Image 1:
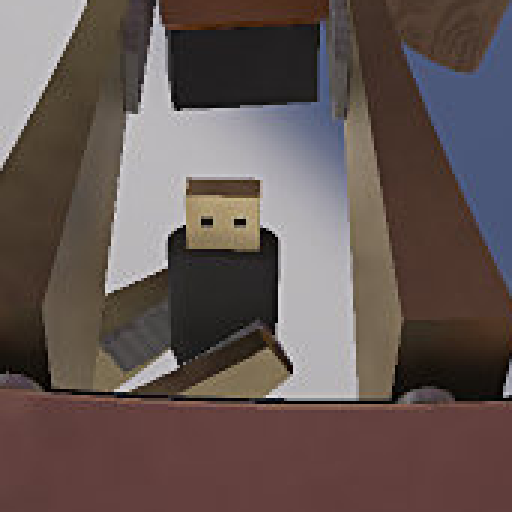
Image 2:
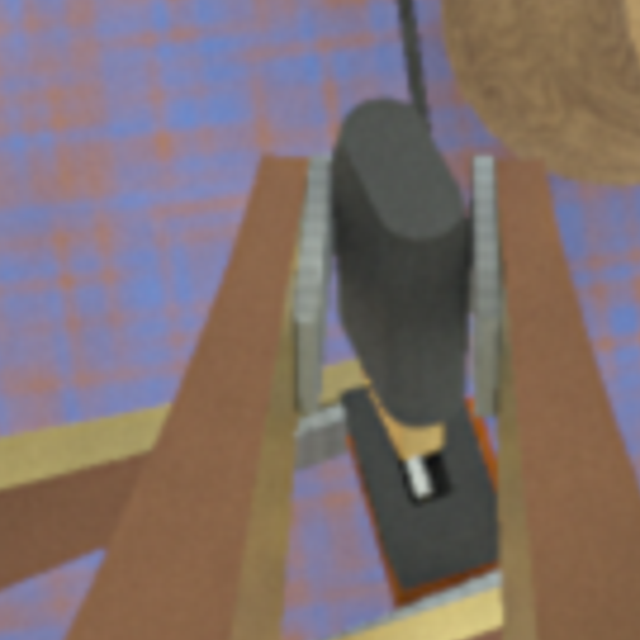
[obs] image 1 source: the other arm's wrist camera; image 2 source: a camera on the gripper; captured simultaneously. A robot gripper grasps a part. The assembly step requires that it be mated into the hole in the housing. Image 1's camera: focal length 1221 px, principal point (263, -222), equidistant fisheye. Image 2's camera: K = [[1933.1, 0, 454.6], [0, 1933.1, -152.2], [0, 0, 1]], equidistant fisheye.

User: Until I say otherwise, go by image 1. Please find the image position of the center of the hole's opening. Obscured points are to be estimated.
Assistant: (240, 86)

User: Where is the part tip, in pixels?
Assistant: (223, 186)

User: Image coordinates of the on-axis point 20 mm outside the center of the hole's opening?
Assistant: (240, 197)

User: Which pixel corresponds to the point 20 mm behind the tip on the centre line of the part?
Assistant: (223, 274)

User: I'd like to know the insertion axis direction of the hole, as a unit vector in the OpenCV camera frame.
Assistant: [0.01, -0.98, -0.22]

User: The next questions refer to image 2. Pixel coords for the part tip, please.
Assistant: (401, 408)

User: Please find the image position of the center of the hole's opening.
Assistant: (418, 452)

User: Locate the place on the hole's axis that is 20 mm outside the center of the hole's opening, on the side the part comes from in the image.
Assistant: (390, 378)

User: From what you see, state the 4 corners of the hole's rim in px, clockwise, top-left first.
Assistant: (383, 412), (425, 399), (454, 493), (412, 506)

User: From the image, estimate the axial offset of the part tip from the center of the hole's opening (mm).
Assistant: 17.7

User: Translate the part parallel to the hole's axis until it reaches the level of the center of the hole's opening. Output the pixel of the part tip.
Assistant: (425, 472)

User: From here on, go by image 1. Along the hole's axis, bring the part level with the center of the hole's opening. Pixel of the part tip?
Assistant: (222, 87)

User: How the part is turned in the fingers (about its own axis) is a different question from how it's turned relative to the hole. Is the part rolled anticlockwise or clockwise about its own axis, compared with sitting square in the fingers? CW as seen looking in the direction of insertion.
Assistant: Anticlockwise

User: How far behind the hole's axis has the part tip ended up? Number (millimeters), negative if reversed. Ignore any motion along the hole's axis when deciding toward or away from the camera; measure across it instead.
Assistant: -0.3

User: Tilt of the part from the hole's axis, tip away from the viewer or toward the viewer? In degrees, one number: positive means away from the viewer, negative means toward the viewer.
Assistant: -9

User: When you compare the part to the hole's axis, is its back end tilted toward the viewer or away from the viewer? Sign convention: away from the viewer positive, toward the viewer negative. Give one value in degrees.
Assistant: 9

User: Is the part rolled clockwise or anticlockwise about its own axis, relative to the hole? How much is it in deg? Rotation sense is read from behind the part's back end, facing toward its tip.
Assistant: 8 degrees anticlockwise

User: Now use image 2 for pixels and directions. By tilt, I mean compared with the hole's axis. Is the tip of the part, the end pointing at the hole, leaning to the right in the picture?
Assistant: No

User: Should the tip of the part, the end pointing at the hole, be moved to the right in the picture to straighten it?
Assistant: Yes
